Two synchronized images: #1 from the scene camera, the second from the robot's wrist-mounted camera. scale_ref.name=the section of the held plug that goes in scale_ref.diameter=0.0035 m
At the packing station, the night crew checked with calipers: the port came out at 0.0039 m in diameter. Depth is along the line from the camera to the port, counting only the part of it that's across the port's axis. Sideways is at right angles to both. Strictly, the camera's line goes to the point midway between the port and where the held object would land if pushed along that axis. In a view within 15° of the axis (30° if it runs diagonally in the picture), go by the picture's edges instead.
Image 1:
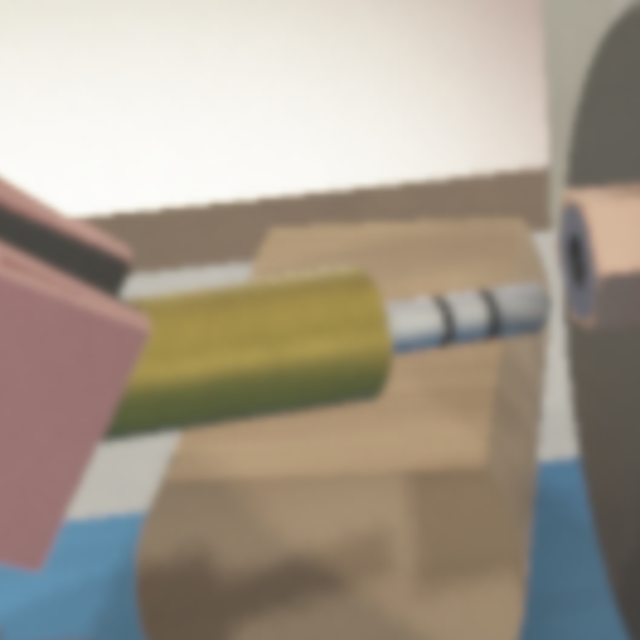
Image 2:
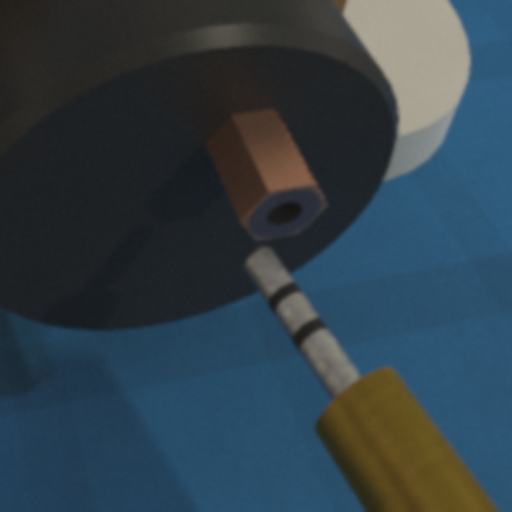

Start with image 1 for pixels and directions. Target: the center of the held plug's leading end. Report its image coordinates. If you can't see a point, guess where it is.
(542, 306)

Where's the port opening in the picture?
(577, 261)

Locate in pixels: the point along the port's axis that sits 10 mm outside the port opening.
(434, 276)

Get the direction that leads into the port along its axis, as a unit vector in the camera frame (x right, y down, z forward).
[0.95, -0.11, 0.29]

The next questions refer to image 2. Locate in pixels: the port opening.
(284, 213)

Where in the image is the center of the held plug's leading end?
(254, 254)

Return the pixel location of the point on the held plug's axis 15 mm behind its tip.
(363, 413)

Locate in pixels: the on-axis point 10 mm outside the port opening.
(336, 317)

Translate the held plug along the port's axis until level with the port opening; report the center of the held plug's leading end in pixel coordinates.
(247, 239)

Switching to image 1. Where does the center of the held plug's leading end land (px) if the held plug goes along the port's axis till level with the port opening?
(564, 304)

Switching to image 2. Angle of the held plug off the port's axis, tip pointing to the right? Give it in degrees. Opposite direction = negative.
-12

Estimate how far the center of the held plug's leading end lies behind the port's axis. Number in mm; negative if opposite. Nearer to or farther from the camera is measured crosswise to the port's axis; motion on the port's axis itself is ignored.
+1.9

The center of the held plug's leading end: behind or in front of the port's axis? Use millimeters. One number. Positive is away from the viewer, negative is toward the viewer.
+1.9
